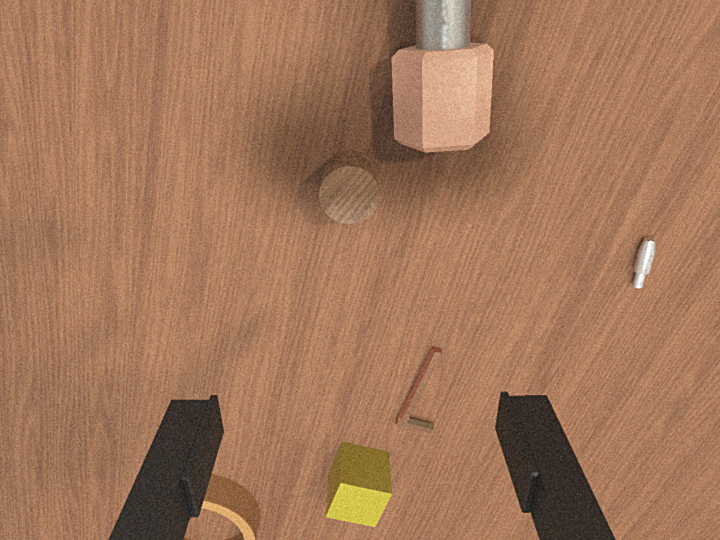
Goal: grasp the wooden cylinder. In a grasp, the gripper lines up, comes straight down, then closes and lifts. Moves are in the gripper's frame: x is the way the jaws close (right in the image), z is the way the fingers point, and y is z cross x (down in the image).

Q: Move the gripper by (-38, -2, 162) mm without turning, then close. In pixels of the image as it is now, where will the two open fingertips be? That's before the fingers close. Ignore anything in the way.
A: (217, 187) and (348, 185)

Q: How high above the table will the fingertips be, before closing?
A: 16 mm

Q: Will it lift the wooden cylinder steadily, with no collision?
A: No.
